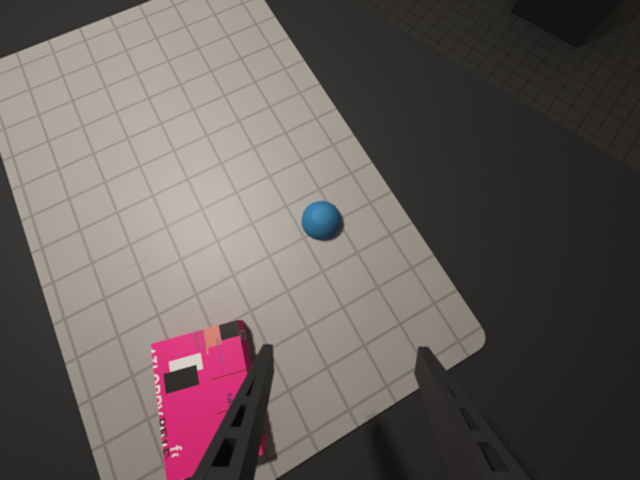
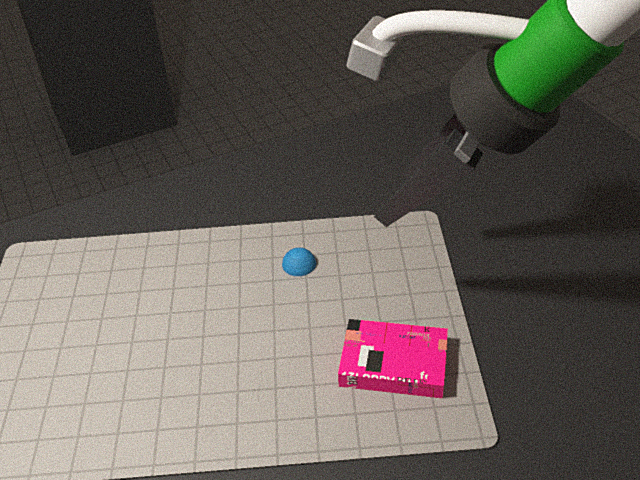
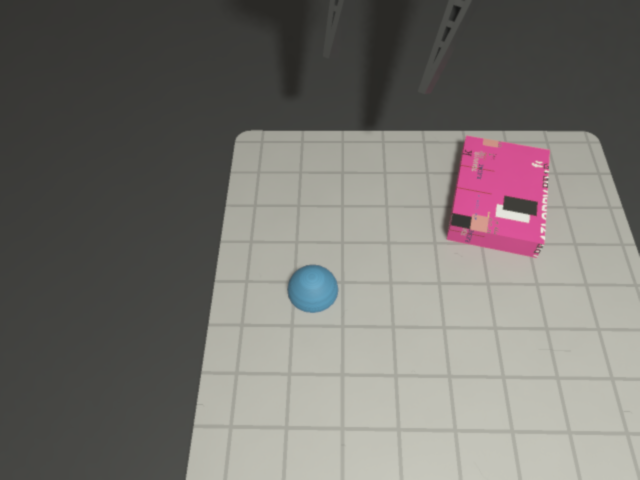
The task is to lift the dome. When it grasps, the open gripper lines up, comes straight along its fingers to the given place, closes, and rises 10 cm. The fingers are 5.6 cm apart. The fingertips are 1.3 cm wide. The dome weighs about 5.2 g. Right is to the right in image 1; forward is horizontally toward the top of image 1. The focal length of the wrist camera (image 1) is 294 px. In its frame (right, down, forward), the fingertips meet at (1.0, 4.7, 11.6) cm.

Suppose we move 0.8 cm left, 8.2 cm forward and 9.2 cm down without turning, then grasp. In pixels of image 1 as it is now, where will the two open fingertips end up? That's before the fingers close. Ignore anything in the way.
(286, 228) and (359, 229)

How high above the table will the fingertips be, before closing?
0.9 cm

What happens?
It slips out of the fingers as they lift.
